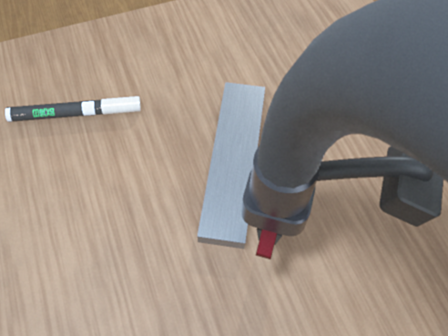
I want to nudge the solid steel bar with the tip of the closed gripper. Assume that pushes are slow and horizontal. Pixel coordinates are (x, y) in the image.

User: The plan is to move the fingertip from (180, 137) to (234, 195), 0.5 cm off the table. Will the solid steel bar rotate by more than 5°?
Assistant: Yes.
